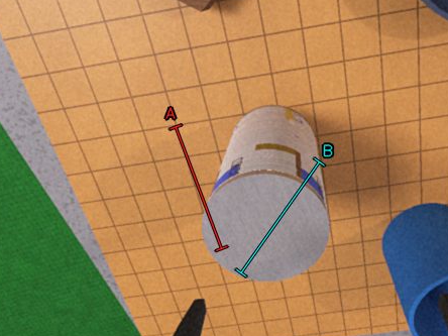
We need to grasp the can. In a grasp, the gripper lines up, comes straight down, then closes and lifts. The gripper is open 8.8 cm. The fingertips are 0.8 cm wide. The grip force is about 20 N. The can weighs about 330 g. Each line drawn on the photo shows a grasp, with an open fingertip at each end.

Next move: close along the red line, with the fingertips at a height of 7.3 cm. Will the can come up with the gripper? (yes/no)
no
